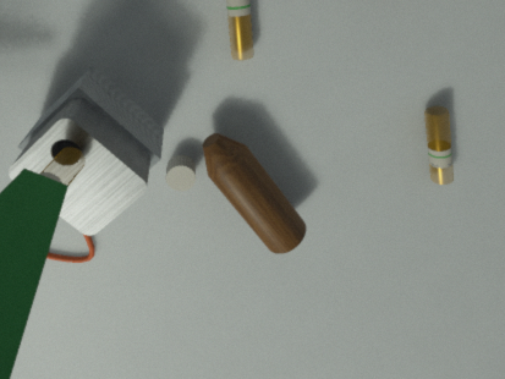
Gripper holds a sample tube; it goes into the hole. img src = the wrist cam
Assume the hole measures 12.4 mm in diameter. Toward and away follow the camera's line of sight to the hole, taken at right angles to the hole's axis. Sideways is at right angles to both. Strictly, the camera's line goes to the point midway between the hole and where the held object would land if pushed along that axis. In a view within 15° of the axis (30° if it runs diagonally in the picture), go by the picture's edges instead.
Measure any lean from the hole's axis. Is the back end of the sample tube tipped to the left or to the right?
left
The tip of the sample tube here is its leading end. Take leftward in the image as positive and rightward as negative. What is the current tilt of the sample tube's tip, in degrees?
-9°
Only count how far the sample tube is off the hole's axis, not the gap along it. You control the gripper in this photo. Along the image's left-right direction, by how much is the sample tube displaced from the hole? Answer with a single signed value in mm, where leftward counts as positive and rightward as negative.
-4 mm
